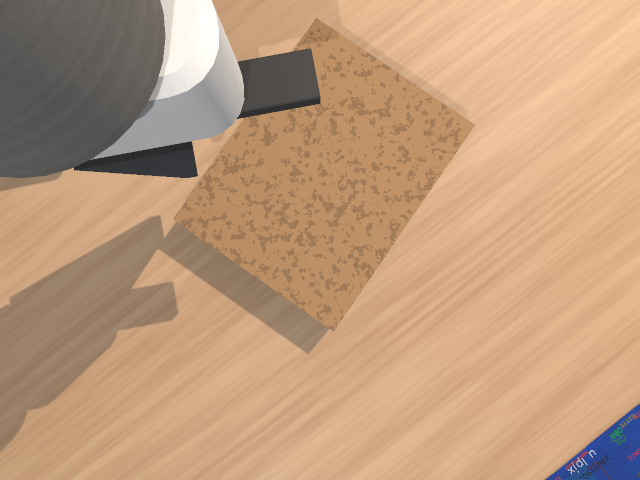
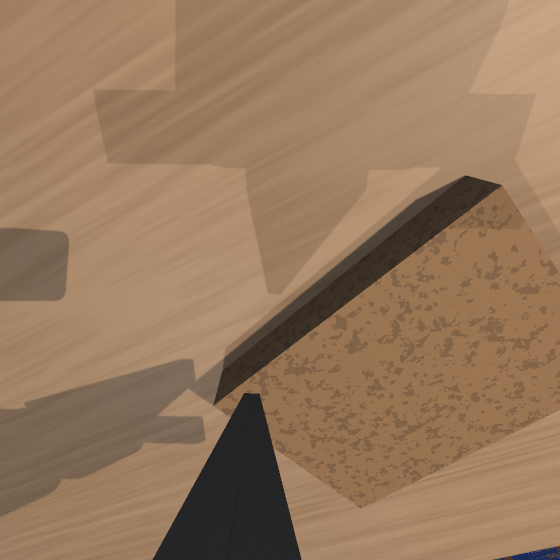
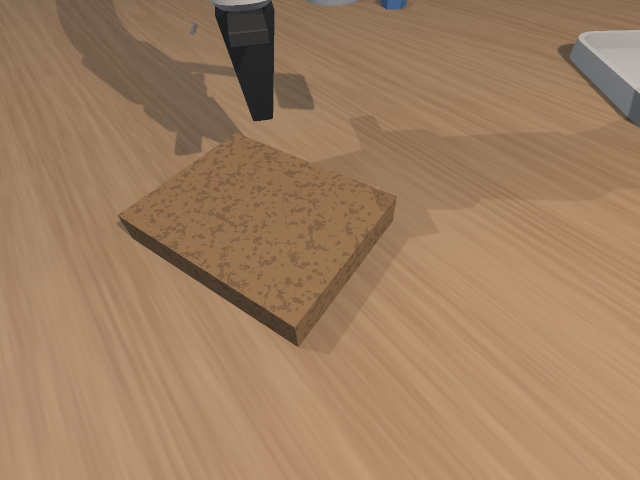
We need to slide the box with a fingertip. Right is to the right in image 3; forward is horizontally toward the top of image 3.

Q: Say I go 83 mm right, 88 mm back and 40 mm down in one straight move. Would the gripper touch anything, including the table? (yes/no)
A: yes
